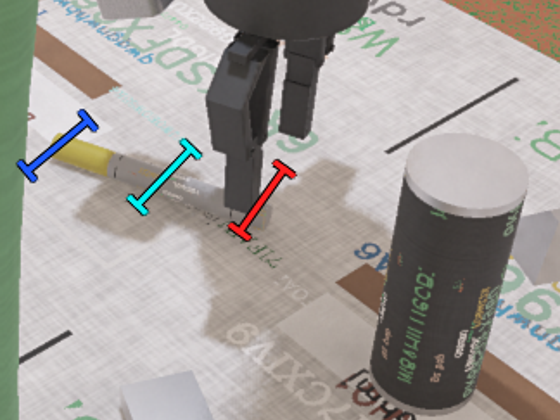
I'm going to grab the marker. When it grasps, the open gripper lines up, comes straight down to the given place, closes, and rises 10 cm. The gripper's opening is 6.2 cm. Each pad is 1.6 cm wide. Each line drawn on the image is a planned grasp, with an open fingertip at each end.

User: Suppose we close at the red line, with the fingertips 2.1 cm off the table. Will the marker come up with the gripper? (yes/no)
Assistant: no
